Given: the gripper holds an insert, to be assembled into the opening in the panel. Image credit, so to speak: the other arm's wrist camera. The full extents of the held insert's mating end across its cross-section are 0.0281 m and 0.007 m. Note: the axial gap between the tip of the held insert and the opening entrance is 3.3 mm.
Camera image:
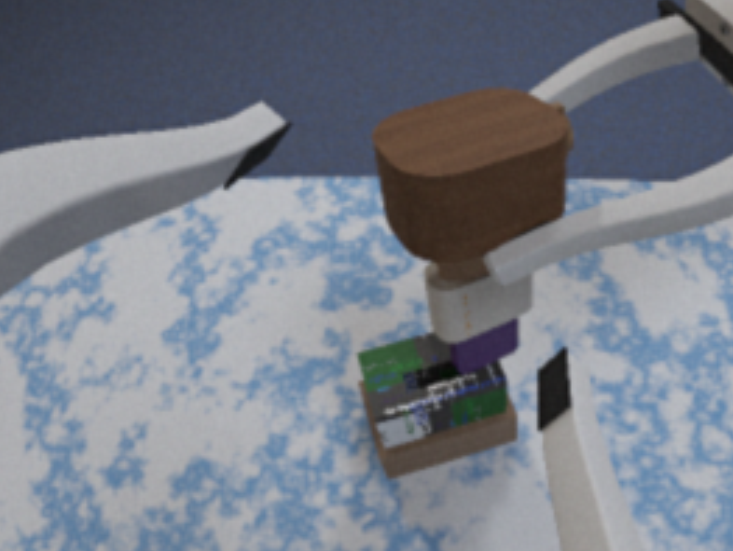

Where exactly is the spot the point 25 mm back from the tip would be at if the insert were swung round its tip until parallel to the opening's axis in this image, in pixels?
[485, 324]

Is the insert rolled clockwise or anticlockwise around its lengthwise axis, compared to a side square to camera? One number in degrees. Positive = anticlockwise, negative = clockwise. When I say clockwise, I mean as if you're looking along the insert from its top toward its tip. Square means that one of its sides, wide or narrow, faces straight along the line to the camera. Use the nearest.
25

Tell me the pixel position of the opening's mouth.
[439, 373]

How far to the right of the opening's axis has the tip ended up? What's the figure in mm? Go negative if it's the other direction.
19.8

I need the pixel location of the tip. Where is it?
[486, 359]

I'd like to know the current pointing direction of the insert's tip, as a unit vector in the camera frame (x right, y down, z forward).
[0.02, 0.76, 0.65]

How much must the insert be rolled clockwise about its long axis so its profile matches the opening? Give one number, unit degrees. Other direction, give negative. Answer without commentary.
10

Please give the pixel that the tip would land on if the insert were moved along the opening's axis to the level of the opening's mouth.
[486, 363]

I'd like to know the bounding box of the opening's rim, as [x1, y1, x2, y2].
[401, 354, 478, 392]

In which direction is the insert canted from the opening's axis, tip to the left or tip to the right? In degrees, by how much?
1° right

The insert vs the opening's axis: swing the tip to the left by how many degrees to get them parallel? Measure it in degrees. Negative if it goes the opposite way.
1

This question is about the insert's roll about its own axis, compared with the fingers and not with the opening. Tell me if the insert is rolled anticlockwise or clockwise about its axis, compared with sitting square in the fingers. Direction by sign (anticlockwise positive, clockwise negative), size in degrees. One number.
10

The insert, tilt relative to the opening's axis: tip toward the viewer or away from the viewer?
Toward

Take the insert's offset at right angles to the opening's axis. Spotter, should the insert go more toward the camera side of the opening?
Yes

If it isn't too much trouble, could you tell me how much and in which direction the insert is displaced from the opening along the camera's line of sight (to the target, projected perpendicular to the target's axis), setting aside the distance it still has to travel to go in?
2.6 mm away from the camera
